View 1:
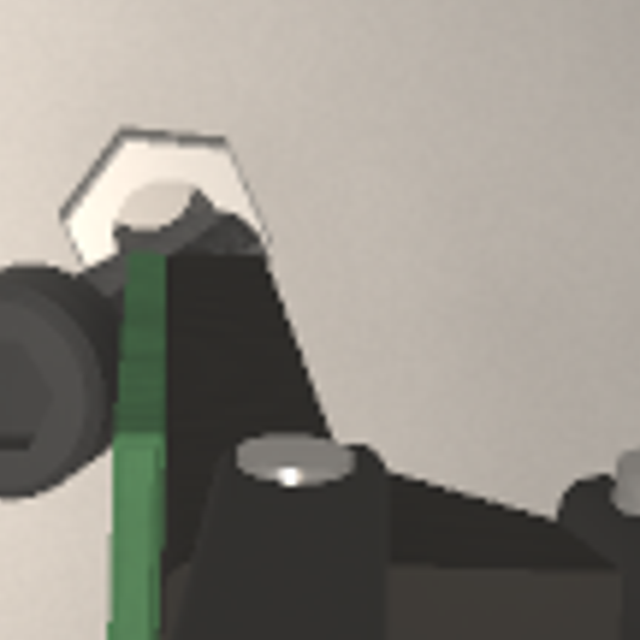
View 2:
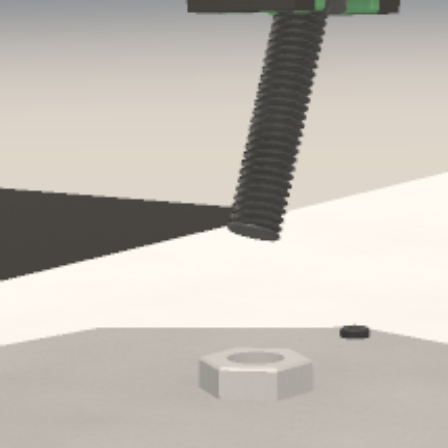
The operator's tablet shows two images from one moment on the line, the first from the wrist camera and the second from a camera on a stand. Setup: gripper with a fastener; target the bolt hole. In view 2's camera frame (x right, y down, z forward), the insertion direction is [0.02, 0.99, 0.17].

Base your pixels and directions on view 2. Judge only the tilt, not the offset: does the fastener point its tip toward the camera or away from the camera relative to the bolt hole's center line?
toward
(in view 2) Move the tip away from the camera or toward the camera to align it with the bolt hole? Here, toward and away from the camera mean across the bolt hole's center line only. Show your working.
Tip at (253, 234), bolt hole at (255, 357)
Gap along the axis ≈ 18.4 mm
Pushed straight in, it lands at (254, 361)
Its miss has a component of 3.6 px toward the camera
Scale that way ≈ 1.48 px/mm
Offset = 3.6 / 1.48 = 2.4 mm
Final answer: away
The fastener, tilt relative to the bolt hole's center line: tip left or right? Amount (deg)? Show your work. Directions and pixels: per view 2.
Tip at (253, 234)
30 mm back along its center line: (297, 33)
If it were straight, that would be at (251, 22)
The difference has a component of 45.9 px right
At about 7.11 px/mm, that's 45.9 / 7.11 = 6.5 mm
Its back end leans asin(6.5 / 30) = 13° that way, so its tip points left
Final answer: left, 13°
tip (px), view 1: (218, 263)
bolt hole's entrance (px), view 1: (167, 232)
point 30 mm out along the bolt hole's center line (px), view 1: (203, 314)
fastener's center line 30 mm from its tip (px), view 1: (67, 351)
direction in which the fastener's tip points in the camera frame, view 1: [0.28, -0.17, 0.94]
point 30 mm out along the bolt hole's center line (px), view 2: (253, 151)
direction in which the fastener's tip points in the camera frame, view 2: [-0.22, 0.96, -0.15]
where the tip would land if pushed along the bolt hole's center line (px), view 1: (195, 217)
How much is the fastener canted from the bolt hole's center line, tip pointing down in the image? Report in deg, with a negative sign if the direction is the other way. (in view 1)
+1
